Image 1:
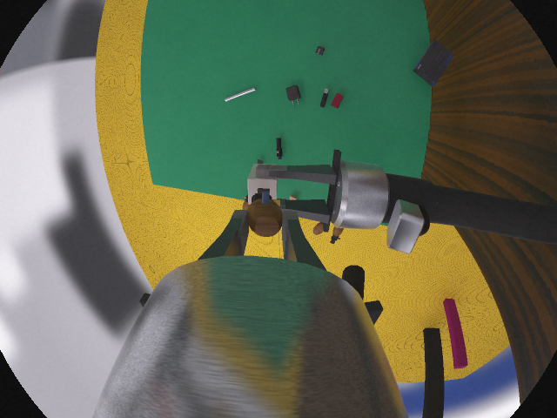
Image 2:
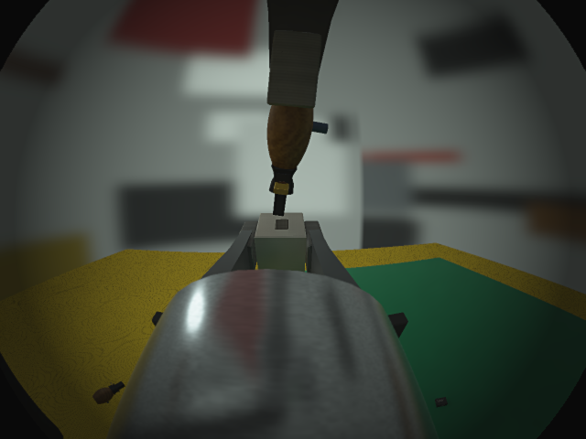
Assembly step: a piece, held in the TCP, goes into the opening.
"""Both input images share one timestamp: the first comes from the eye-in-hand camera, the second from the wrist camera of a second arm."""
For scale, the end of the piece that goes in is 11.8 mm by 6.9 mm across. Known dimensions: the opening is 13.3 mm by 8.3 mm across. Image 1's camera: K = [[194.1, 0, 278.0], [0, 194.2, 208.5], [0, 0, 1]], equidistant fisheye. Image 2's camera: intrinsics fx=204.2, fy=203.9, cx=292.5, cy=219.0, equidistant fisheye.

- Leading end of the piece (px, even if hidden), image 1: [260, 196]
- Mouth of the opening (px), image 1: [263, 191]
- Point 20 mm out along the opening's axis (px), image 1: [262, 199]
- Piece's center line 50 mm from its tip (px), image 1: [264, 214]
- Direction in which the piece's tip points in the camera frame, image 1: [-0.14, -0.35, 0.93]
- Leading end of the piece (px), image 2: [278, 210]
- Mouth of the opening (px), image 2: [281, 224]
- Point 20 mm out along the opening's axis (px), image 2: [281, 195]
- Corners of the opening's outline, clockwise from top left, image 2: [275, 219], [288, 219], [288, 229], [274, 229]
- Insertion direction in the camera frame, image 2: [-0.01, 0.88, 0.48]
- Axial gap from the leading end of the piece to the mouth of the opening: 8.4 mm
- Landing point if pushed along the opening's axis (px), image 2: [279, 222]
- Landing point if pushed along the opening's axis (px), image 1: [261, 193]

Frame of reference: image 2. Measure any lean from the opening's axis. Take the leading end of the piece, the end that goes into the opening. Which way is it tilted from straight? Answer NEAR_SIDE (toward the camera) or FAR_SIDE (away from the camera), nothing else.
FAR_SIDE

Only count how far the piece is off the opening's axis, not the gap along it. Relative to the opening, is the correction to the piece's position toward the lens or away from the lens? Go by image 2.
Toward the lens

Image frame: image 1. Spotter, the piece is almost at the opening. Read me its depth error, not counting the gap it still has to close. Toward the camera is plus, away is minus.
-2.0 mm

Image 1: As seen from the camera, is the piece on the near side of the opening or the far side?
far
